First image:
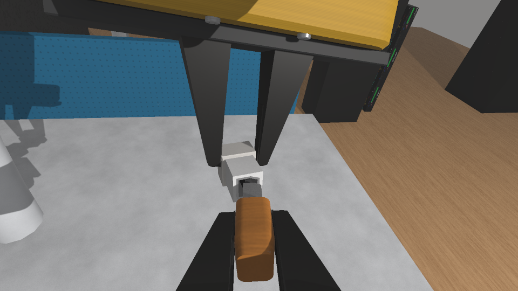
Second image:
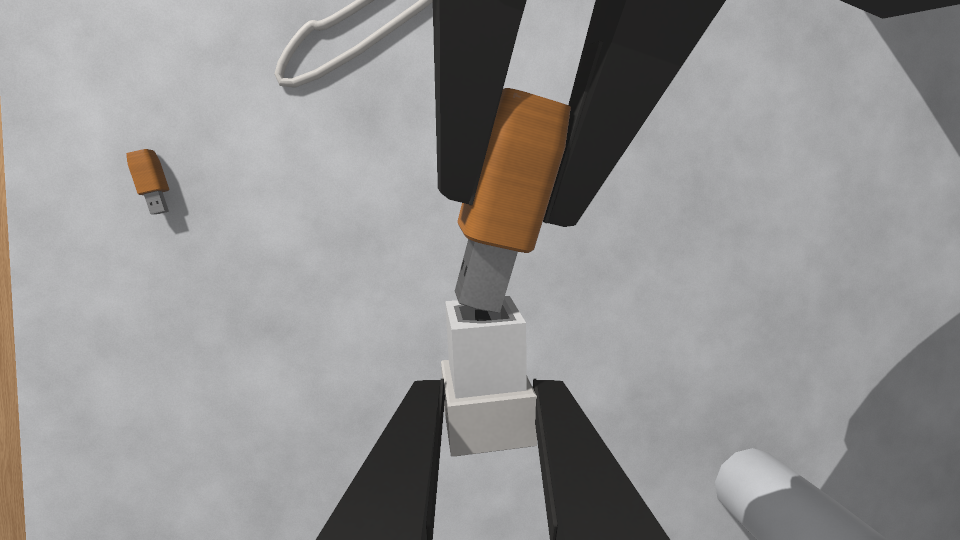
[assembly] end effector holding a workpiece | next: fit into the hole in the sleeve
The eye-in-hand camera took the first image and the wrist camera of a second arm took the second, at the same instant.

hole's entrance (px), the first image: (248, 187)
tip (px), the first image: (252, 190)
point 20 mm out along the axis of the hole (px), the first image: (265, 221)
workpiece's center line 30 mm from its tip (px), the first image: (254, 252)
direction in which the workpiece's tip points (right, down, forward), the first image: [-0.05, -0.48, 0.87]
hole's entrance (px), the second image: (483, 311)
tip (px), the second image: (475, 301)
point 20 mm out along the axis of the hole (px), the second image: (479, 200)
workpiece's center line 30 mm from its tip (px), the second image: (522, 133)
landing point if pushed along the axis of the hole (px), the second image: (476, 310)
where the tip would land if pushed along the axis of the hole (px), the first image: (250, 187)
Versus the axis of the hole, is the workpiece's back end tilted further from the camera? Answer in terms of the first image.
no
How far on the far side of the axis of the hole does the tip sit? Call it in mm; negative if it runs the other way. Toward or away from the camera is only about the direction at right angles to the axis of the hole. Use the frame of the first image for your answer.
+1
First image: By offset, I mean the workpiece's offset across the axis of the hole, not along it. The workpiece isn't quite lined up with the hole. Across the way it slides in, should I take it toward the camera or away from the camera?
toward
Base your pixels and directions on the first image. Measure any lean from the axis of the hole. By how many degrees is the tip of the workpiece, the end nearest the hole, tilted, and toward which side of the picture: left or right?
15° to the right
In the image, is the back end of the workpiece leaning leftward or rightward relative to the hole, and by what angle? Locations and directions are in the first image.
Leftward, 15°
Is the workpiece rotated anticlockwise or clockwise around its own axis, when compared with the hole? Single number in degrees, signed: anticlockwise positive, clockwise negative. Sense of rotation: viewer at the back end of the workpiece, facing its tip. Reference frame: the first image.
+2
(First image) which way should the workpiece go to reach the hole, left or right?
left
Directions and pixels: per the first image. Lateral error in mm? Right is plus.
1 mm
